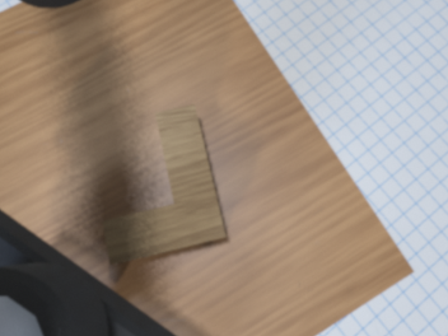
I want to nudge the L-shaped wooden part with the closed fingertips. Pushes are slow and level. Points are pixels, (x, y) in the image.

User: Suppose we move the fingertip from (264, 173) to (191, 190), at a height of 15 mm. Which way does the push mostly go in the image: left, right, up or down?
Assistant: left

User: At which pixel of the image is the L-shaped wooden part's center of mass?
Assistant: (175, 195)

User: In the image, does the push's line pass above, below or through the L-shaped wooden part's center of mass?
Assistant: Through it

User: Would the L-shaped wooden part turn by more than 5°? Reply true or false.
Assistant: false
